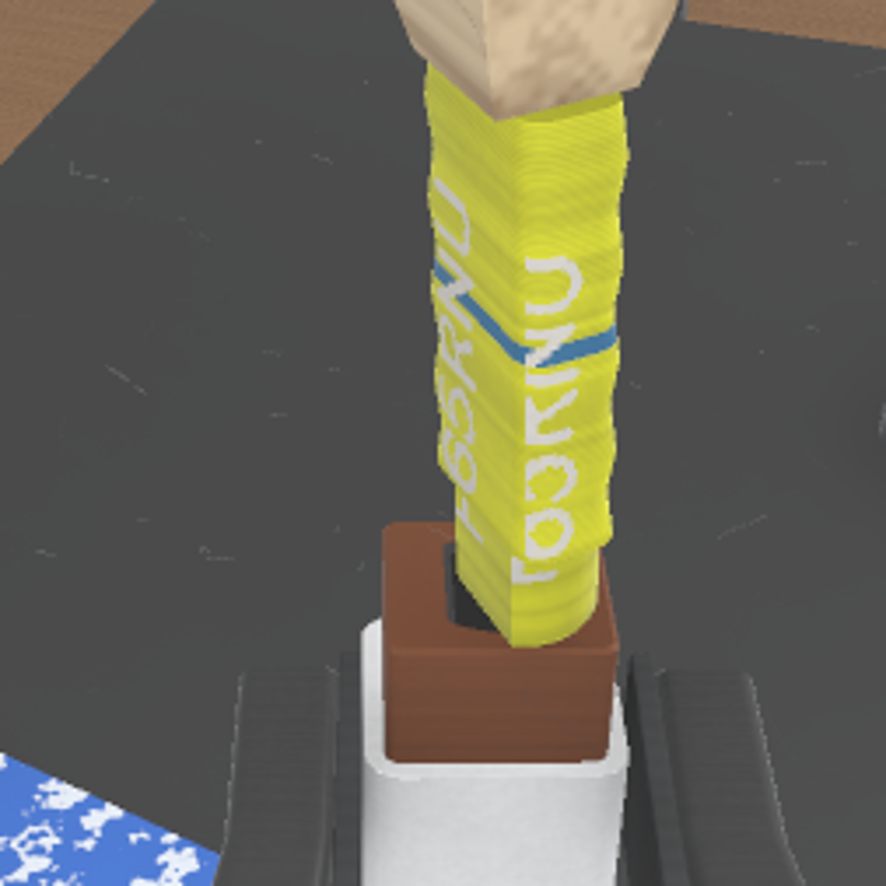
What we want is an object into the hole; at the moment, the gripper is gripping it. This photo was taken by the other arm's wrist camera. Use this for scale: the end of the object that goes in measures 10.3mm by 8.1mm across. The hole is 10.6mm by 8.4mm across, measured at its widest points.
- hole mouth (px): [496, 582]
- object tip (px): [522, 600]
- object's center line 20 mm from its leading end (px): [522, 350]
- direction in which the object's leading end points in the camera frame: [0.04, 0.74, 0.67]
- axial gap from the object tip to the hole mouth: 0.18 cm
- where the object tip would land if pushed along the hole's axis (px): [520, 621]
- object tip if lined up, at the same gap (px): [497, 560]

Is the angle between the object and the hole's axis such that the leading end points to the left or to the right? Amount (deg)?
right, 3°

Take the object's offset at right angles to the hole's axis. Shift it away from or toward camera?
Away

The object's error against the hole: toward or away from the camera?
Toward

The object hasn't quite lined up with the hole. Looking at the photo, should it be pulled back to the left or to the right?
It should be pulled back to the left.

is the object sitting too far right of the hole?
yes

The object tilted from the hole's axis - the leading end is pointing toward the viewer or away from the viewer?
away

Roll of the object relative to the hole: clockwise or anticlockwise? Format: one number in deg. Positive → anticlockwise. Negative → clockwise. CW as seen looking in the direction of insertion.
+23

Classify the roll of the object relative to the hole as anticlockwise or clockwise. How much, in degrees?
anticlockwise, 23°
